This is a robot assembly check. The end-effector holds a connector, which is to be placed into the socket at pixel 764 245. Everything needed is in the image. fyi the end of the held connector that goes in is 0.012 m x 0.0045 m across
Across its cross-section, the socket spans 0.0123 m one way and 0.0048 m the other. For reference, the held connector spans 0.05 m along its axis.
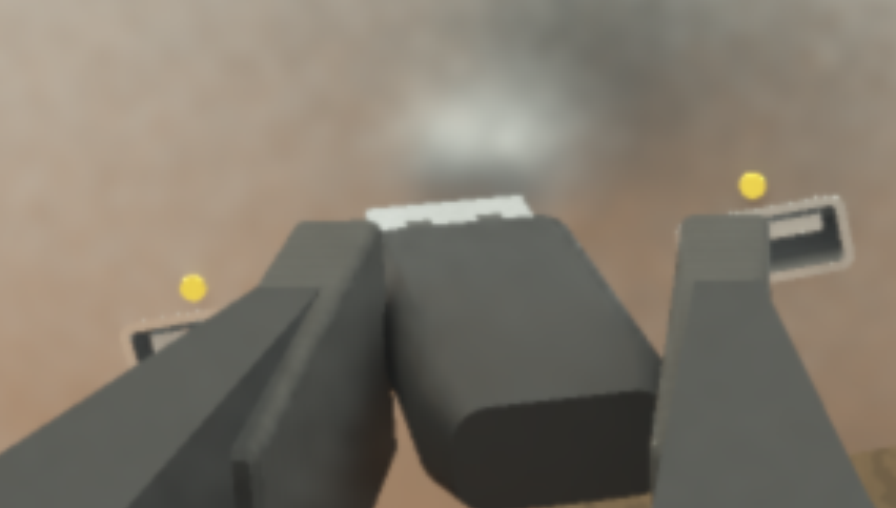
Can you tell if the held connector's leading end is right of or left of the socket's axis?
Left

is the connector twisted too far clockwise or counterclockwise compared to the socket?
clockwise

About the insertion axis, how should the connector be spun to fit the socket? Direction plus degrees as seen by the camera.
CCW 10°

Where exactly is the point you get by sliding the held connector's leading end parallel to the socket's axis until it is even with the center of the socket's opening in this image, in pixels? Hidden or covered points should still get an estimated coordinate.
[454, 205]

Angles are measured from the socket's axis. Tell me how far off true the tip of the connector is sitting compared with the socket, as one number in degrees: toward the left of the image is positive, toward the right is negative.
14°

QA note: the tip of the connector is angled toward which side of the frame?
Left

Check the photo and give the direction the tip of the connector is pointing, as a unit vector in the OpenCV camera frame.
[-0.28, -0.28, 0.92]

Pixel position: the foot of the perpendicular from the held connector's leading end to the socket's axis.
[765, 271]

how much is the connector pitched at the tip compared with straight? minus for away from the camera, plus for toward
-5°

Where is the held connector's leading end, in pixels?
[445, 229]

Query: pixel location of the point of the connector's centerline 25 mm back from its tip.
[496, 324]

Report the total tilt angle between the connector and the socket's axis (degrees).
15
